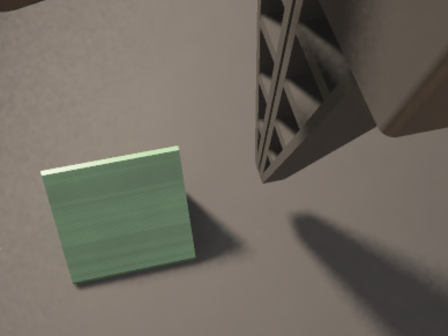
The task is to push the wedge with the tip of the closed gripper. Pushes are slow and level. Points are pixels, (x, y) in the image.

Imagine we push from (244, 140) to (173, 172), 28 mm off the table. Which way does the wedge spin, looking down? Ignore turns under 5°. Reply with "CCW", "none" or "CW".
none
